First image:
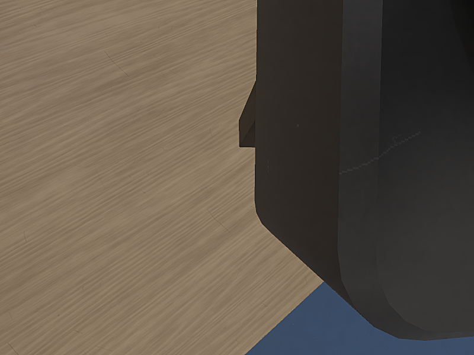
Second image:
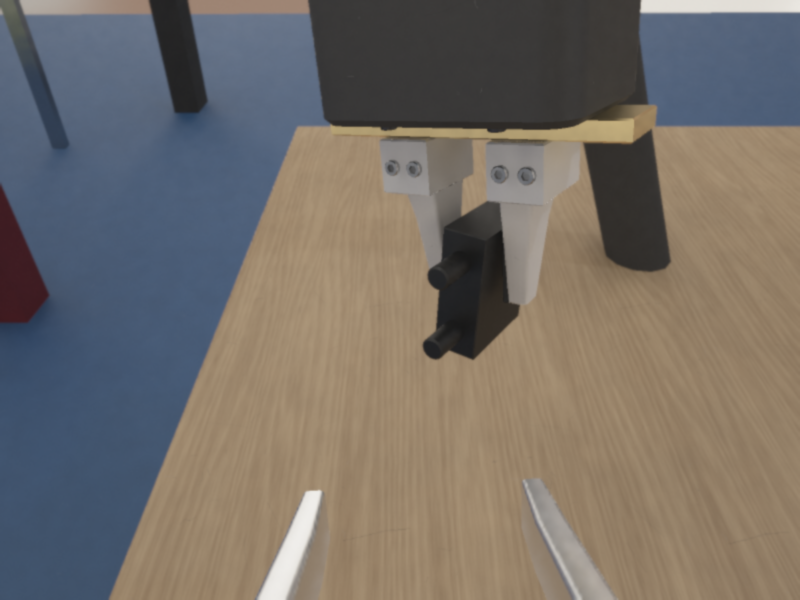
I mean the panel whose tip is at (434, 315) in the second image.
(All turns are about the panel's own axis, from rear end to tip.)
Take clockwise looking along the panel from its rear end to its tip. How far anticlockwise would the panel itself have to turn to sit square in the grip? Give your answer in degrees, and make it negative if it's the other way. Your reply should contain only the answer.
-9
